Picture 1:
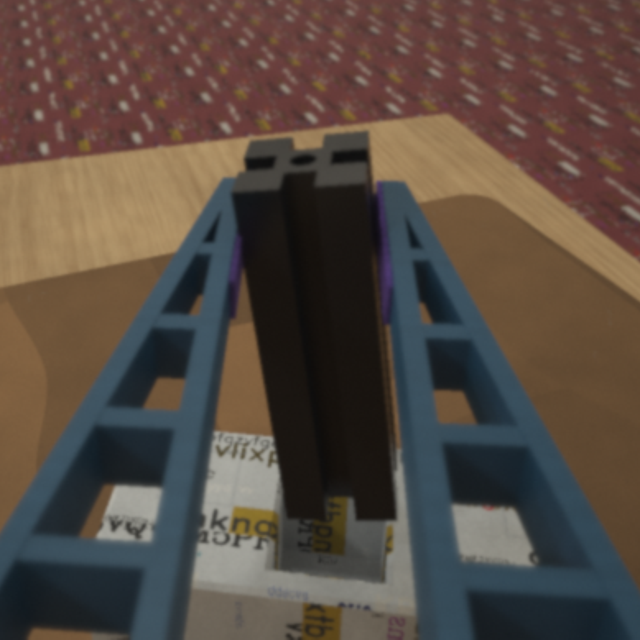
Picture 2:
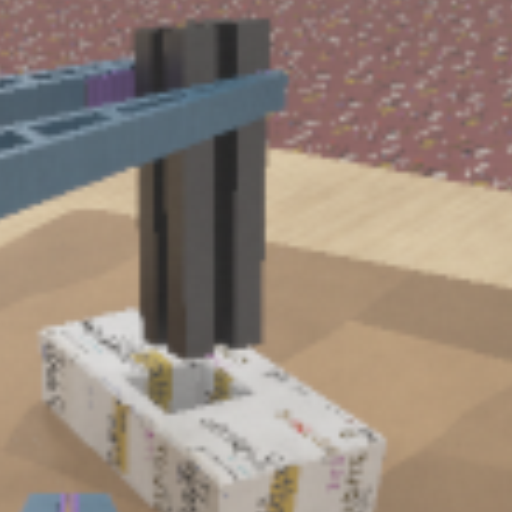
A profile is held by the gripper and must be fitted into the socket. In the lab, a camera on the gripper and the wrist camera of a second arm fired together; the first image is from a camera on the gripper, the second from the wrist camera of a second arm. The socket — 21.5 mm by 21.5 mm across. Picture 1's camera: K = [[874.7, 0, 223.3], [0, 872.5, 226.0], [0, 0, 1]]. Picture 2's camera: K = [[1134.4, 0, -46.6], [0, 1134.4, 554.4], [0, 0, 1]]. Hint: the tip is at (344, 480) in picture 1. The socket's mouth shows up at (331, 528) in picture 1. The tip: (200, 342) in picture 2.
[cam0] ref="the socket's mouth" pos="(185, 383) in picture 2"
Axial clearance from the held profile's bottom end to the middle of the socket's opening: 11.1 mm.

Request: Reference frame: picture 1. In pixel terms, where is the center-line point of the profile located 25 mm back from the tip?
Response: (330, 376)
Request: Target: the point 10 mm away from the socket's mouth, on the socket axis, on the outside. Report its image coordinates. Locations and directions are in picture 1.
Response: (333, 491)
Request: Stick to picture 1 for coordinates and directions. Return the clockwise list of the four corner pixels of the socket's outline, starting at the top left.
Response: (282, 482), (387, 493), (386, 579), (270, 566)
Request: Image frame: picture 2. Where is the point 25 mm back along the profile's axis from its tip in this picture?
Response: (200, 233)
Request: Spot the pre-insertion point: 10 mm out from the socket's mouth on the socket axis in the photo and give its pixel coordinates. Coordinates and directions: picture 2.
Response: (188, 345)
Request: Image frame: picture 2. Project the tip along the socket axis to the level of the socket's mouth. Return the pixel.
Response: (197, 384)
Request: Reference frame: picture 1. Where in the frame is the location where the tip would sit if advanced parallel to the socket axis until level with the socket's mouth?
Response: (341, 521)
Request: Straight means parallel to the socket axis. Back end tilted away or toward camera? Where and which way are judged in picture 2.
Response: away
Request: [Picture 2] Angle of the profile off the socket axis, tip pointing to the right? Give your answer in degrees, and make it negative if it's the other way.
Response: 4
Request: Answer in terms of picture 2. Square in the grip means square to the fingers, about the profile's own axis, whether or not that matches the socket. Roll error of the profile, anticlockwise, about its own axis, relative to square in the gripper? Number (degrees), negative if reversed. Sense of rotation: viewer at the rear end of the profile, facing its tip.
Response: -4
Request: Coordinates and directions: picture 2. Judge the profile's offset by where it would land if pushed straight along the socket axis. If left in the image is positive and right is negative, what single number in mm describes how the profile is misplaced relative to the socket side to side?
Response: -3 mm
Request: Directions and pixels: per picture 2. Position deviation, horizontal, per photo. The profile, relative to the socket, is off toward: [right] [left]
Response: Right
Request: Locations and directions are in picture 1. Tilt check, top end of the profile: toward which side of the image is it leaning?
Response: Left
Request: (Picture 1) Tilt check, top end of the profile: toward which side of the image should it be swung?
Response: Right
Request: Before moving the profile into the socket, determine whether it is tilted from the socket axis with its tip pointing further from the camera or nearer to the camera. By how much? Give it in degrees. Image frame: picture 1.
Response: 0°
